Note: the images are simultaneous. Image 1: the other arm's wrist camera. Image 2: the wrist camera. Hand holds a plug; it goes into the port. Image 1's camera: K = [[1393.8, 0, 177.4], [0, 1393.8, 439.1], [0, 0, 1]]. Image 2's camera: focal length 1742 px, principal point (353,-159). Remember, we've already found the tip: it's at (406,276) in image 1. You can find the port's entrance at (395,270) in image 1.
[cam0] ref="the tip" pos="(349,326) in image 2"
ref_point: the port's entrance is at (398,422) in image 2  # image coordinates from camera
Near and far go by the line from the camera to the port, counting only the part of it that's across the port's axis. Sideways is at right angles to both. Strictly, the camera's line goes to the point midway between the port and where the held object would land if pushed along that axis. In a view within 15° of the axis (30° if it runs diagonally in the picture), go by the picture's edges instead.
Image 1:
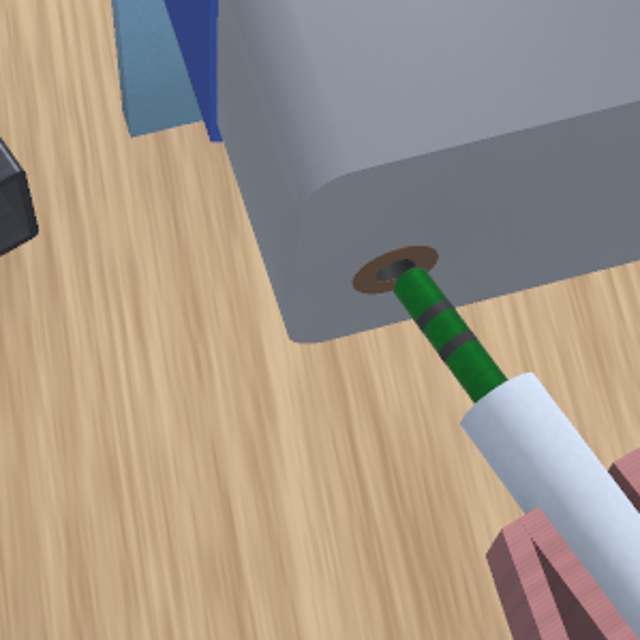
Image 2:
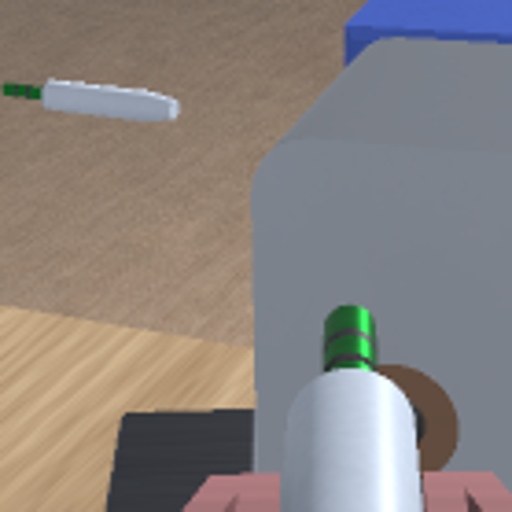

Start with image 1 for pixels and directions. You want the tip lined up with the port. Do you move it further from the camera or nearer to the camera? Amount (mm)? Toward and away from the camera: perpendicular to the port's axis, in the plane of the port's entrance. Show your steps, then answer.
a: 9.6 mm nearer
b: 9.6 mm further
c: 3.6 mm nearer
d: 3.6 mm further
Image 1: tip at (406,276), port at (395,270)
Image 2: tip at (349,326), port at (398,422)
Let g be the gap along the axis, d the offset away from image 1's camera, and s the offset to the right in image 1
s ≈ 0.7 mm
In image 1 it looks 0.9 mm out along the axis: 0.91 g + 0.42 d = 0.9
In image 2 it looks -5.6 mm across the axis (right is positive): 0.64 d + 0.76 s = -5.6
Solving: g = 5.4 mm, d = -9.6 mm
=> b
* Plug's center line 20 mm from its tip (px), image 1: (538,455)
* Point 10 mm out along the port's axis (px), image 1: (428,360)
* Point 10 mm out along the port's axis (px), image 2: (362,496)
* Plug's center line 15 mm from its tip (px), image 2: (350,437)
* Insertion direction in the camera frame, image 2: [0.25, -0.16, 0.95]
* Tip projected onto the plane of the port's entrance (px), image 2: (369,293)
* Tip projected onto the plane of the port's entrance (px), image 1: (387,225)

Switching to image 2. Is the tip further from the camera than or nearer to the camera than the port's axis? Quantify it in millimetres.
7.5 mm nearer
